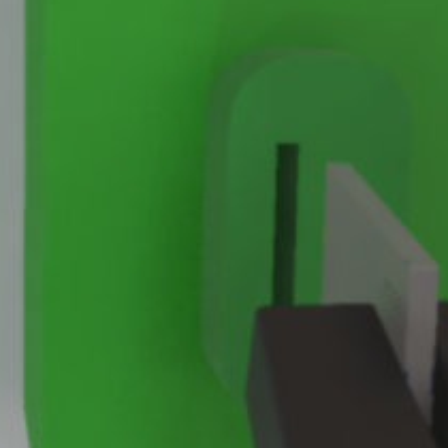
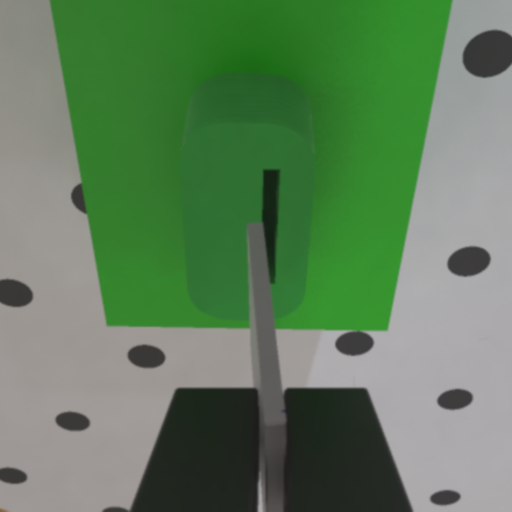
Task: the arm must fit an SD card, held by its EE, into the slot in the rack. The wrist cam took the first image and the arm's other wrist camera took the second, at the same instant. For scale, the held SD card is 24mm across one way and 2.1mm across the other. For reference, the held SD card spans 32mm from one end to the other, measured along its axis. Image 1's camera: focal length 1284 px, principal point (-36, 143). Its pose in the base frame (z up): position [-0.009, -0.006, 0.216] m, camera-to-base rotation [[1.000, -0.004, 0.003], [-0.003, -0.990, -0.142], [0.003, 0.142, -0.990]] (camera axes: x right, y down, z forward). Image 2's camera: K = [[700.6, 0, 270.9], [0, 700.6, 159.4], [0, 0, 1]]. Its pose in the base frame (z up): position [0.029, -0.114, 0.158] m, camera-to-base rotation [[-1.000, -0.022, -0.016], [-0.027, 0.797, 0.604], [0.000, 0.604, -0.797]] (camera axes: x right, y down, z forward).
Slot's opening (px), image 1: (284, 252)
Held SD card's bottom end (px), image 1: (333, 277)
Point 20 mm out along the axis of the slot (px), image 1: (337, 299)
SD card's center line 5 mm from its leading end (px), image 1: (343, 294)
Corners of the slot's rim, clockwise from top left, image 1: (276, 142), (299, 142), (292, 358), (269, 358)
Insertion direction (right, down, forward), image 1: [0.00, -0.14, 0.99]
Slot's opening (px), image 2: (269, 230)
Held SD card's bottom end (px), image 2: (256, 288)
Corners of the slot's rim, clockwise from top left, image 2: (263, 169), (280, 169), (275, 284), (260, 283)
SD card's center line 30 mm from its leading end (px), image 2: (273, 480)
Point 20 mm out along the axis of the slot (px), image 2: (269, 332)
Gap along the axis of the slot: 12.2 mm
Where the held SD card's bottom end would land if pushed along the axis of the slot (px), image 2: (257, 230)
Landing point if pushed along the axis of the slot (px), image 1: (301, 250)

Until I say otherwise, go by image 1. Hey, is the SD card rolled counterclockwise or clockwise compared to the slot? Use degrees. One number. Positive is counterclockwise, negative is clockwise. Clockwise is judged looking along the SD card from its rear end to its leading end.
1.6

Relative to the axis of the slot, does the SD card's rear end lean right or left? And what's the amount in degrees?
Left, 4.6°

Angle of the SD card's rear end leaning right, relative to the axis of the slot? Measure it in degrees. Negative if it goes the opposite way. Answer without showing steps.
-4.6

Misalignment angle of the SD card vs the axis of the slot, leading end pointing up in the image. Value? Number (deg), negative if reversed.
5.2

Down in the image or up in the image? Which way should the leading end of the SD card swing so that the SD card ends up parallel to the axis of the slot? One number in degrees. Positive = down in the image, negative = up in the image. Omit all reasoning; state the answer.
5.2

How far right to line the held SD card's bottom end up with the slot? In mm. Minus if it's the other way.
-1.9

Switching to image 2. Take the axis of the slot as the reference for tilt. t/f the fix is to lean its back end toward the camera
false

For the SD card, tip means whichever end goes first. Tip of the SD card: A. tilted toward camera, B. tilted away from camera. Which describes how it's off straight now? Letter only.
B
